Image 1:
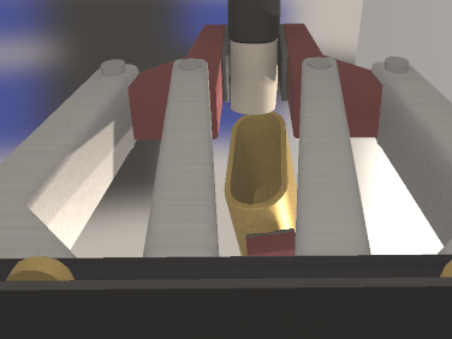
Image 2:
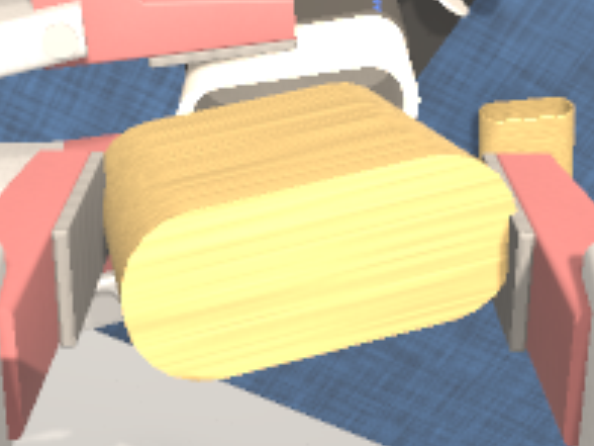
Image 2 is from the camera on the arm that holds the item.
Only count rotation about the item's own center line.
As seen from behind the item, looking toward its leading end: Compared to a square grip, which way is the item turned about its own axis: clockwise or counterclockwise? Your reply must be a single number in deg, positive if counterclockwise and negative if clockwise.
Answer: 9

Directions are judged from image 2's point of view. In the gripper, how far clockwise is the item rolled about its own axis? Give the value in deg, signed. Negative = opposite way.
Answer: -9

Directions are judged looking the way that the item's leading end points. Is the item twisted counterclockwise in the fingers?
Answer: Yes

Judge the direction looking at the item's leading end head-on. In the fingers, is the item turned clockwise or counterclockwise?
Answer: Clockwise

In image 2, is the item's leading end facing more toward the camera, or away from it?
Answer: Away
